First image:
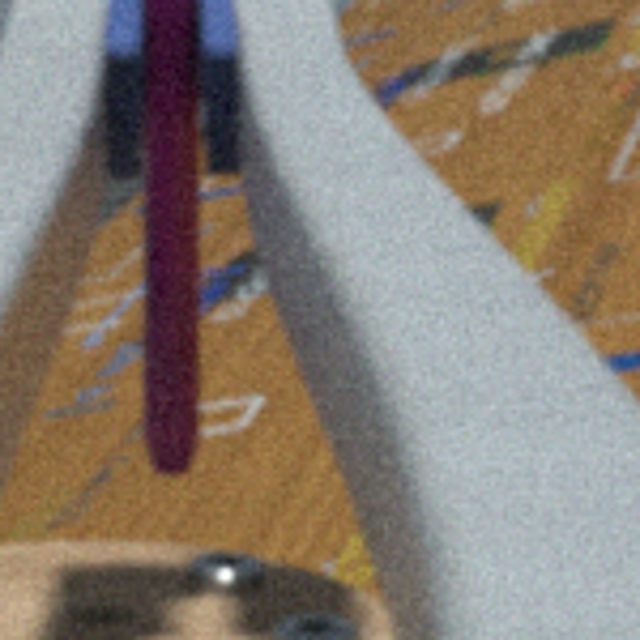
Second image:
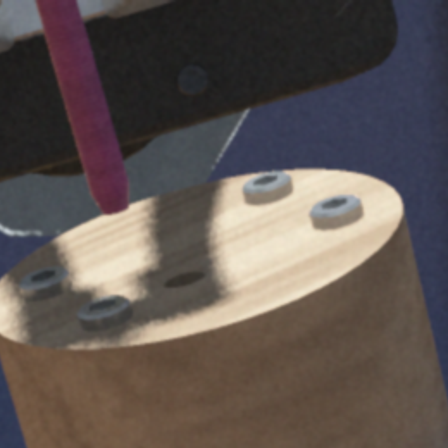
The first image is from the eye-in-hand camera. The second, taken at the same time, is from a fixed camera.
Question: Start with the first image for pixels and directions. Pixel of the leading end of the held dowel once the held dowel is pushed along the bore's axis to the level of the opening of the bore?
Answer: (172, 604)
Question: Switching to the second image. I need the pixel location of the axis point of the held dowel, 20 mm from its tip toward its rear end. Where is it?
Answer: (67, 40)
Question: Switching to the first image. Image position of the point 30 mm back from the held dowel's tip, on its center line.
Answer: (172, 89)
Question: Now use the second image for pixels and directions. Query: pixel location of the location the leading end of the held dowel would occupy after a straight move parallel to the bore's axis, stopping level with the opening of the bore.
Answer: (140, 295)
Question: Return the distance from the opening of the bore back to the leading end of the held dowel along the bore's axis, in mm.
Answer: 10.5 mm
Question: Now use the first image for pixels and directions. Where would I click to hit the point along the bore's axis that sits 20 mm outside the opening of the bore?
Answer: (100, 352)
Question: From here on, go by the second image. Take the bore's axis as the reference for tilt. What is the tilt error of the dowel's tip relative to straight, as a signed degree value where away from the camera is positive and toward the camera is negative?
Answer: -7°
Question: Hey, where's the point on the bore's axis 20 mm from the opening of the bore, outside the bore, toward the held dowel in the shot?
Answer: (139, 115)
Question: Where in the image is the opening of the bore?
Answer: (183, 277)
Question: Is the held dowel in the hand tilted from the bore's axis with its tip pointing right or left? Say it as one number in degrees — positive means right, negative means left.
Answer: 1
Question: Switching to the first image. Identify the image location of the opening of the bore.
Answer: (102, 613)
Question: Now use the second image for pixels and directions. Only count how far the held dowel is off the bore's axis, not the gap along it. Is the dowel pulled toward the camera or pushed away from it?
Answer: pulled
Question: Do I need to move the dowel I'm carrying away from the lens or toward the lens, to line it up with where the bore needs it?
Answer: I need to move it away from the lens.
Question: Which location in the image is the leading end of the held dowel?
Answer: (116, 211)
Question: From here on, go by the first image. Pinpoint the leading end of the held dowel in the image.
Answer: (171, 469)
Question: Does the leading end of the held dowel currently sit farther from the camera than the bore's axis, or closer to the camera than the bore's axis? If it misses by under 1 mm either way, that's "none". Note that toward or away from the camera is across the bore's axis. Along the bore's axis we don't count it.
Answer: Farther
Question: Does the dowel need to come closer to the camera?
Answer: Yes.
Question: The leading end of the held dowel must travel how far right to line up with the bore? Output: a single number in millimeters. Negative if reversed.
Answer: -5.4
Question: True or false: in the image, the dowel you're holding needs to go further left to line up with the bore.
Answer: True
